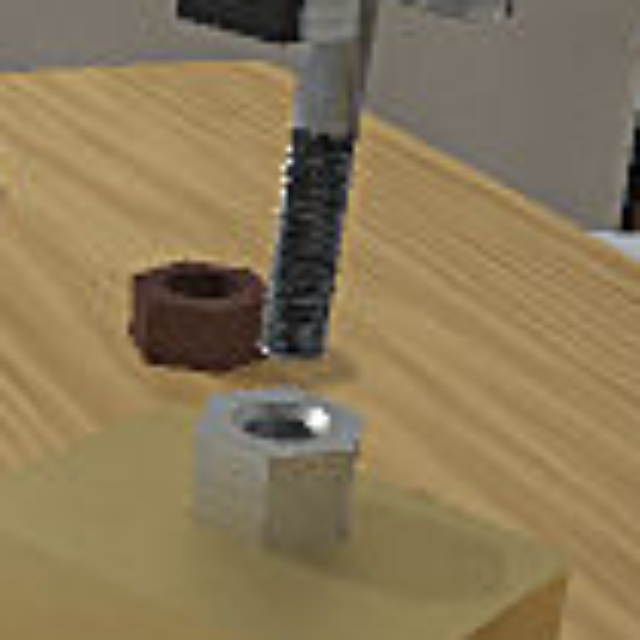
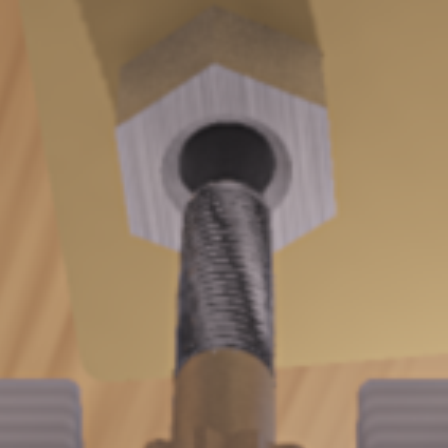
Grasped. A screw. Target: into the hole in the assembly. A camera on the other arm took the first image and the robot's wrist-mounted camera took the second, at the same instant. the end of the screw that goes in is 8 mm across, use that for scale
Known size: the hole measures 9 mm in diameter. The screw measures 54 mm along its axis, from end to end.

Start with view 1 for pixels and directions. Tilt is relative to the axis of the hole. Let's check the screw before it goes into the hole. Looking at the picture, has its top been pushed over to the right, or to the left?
Right
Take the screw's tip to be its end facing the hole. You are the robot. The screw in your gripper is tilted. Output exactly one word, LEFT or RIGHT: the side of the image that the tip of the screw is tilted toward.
LEFT
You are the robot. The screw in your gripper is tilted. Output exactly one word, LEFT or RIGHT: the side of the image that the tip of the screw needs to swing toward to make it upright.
RIGHT
